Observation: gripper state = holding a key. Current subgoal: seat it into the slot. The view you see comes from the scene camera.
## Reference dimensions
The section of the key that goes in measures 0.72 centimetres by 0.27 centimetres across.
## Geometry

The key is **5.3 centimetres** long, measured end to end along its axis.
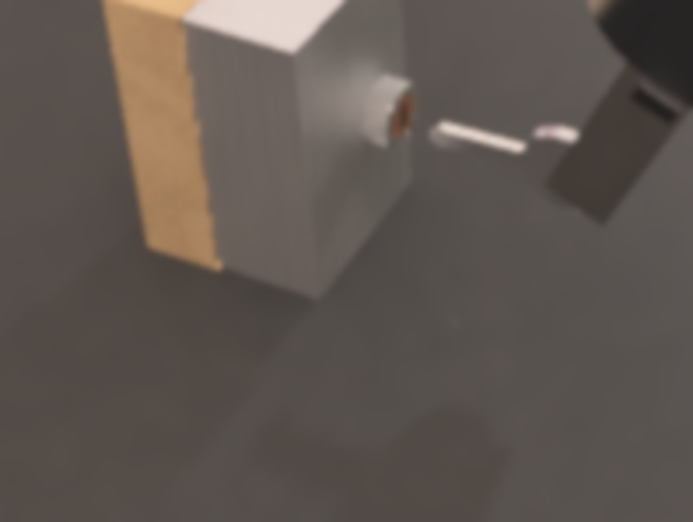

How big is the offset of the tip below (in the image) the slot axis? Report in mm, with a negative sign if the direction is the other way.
2.3
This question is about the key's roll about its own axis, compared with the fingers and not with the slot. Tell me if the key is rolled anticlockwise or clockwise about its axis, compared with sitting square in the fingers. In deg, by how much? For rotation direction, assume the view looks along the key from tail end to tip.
Unclear from this view: probably between 25° clockwise and 37° anticlockwise. I'd look again from closer, or from another side.
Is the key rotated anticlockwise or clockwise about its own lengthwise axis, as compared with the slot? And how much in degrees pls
Can't tell exactly from this view: somewhere between 48° clockwise and 14° anticlockwise. I'd look again from closer, or from another side.
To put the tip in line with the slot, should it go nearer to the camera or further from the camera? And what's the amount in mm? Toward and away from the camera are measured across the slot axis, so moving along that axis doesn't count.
Unclear from this view: probably between 7.0 mm nearer and 4.0 mm further. I'd look again from closer, or from another side.
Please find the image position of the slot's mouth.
(403, 115)
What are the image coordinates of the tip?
(432, 133)
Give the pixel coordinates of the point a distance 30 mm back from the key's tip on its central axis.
(531, 160)
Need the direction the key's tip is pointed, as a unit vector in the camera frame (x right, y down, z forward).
[-0.93, -0.23, 0.28]
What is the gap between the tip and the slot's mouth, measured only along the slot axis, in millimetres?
8.7 mm
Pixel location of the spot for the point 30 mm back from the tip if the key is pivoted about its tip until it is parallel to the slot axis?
(531, 163)
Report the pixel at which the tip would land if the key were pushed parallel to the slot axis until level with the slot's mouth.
(404, 124)
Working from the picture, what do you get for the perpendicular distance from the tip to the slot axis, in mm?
3.4 mm
